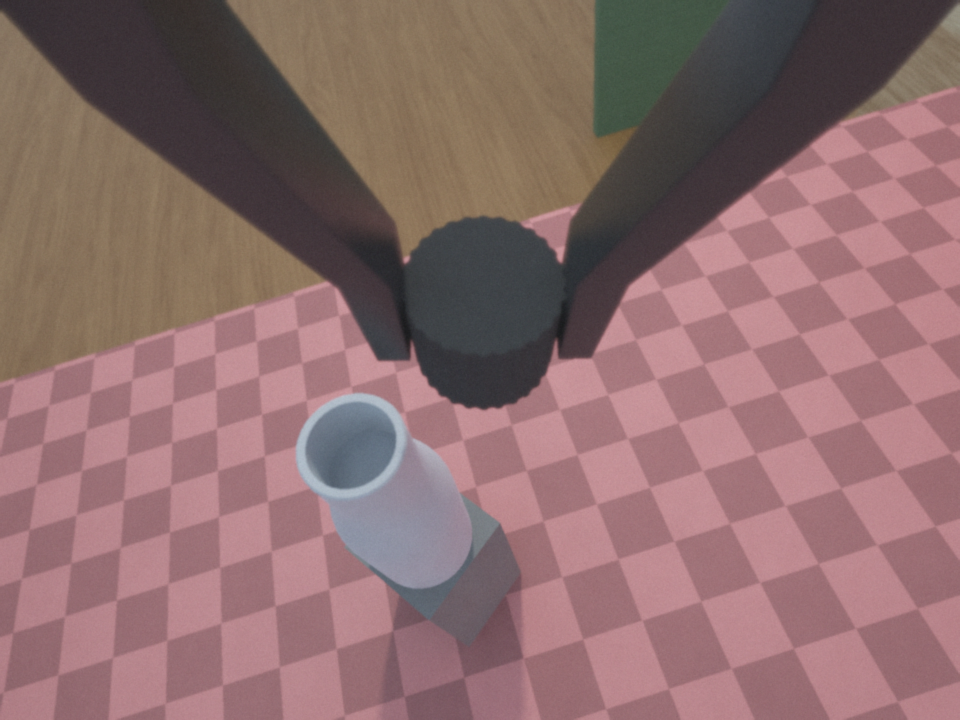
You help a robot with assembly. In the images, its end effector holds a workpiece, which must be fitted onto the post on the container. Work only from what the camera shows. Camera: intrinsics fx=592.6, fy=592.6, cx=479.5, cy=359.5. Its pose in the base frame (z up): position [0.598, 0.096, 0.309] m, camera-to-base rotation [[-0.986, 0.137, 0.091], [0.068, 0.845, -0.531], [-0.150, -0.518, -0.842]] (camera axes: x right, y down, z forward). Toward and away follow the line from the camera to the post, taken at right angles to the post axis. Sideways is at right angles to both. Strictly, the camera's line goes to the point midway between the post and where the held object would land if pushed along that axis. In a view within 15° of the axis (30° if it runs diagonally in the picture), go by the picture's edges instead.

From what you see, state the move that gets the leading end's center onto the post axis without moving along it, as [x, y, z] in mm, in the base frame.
[34.1, 14.9, 1.2]

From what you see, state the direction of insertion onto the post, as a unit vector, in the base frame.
[0.06, -0.05, -1.00]

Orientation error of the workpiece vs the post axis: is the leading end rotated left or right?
left

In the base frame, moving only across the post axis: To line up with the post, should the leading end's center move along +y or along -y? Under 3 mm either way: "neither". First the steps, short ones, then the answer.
Move right ≈ -37.1 mm, along [-0.94, -0.33, -0.04]
Move to the far side ≈ -2.7 mm, along [0.33, -0.94, 0.07]
y: -37.1 × -0.33 + -2.7 × -0.94 = 14.8 mm
So: +y

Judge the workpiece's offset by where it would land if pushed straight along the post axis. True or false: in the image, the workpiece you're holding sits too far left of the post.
False

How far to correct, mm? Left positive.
37.1 mm

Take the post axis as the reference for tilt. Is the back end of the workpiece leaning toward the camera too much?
Yes

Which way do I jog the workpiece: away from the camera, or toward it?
toward

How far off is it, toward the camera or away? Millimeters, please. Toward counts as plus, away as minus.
-2.7 mm

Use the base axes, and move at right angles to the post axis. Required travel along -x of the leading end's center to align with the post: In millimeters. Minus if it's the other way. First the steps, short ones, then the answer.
Move right ≈ -37.1 mm, along [-0.94, -0.33, -0.04]
Move to the far side ≈ -2.7 mm, along [0.33, -0.94, 0.07]
x: -37.1 × -0.94 + -2.7 × 0.33 = 34.0 mm
So: -34.0
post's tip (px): (350, 443)
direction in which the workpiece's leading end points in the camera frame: [0.01, 0.43, 0.90]
